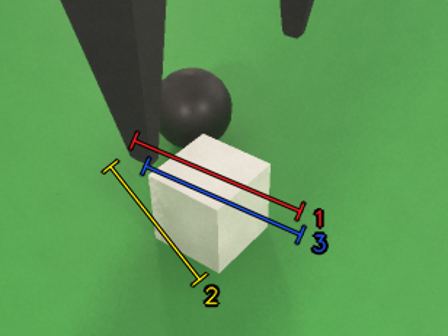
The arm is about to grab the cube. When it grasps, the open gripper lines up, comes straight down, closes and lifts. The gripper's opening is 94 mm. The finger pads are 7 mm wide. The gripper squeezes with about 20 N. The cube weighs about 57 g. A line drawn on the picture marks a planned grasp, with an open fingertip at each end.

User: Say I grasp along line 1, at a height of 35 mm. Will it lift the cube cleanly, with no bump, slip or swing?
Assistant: Yes
